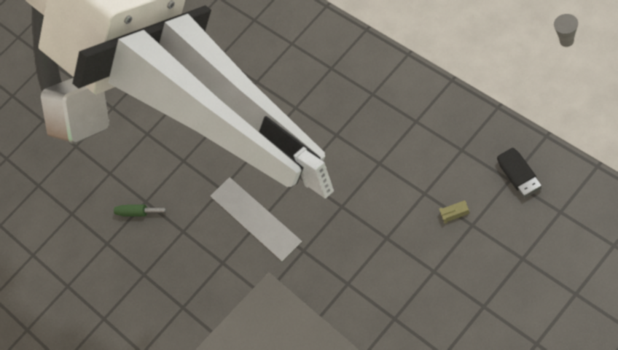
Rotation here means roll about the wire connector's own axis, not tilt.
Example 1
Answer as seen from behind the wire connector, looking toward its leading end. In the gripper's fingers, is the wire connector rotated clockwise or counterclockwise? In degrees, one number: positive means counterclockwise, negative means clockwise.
-27
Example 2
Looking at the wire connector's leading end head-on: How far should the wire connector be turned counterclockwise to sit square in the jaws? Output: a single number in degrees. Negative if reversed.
-27
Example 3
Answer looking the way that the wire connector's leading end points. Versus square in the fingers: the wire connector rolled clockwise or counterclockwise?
clockwise
